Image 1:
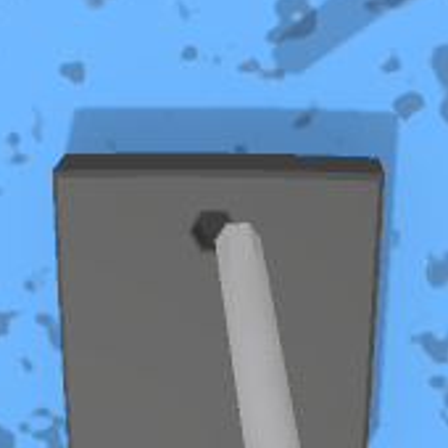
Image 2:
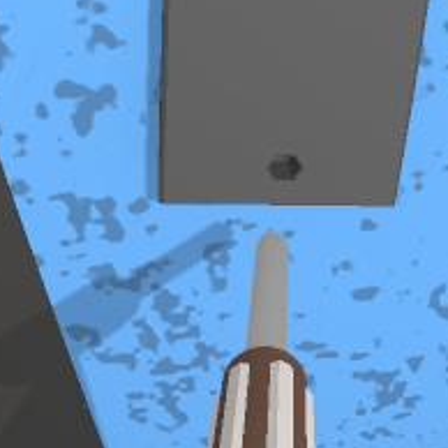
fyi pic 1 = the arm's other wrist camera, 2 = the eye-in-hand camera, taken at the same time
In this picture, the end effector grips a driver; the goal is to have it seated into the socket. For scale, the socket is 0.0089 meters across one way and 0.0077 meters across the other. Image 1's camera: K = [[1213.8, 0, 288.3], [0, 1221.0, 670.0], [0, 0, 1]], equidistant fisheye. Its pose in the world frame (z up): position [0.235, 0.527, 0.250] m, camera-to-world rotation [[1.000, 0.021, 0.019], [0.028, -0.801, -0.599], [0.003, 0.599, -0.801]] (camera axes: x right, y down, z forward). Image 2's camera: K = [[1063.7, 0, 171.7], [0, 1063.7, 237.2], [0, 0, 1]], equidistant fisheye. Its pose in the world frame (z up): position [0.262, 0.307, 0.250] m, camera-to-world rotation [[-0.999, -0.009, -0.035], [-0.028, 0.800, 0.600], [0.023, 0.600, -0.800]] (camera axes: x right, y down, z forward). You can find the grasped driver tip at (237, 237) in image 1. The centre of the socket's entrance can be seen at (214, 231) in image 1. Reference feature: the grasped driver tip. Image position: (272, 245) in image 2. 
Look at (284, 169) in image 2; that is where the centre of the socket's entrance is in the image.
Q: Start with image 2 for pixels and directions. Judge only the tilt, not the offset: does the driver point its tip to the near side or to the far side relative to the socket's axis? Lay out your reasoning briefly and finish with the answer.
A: If it were straight, the driver would be seen about 38° from end-on
It's seen about 17° from end-on
Its back end leans 38 - 17 = 21° to the near side, so its tip points to the far side
=> Far side
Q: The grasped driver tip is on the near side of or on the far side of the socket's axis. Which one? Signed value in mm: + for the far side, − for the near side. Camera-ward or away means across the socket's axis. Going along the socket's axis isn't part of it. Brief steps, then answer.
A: Image 2: tip at (272, 245), socket at (284, 169)
Image 1: tip at (237, 237), socket at (214, 231)
Let g be the gap along the axis, d the offset away from image 2's camera, and s the offset to the right in image 2
s ≈ -6.6 mm
In image 2 it looks 17.9 mm out along the axis: 0.56 g + 0.83 d + 0.02 s = 17.9
In image 1 it looks 0.3 mm out along the axis: 0.28 g - 0.88 d + 0.38 s = 0.3
Solving: g = 25.1 mm, d = 4.8 mm
=> 4.8
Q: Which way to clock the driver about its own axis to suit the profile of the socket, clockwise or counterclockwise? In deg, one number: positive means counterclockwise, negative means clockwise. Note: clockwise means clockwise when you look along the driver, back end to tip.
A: -1
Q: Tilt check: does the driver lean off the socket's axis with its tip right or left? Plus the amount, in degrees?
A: Right, 3 degrees
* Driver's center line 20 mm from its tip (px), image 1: (249, 309)
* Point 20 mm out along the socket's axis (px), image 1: (208, 261)
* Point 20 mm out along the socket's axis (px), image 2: (293, 213)
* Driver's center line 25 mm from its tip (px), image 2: (270, 277)
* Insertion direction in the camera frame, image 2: [-0.02, -0.60, 0.80]
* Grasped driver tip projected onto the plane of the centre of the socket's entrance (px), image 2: (262, 188)
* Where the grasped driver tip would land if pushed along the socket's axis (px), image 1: (241, 201)
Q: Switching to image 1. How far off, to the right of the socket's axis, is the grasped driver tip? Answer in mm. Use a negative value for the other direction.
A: 4.4
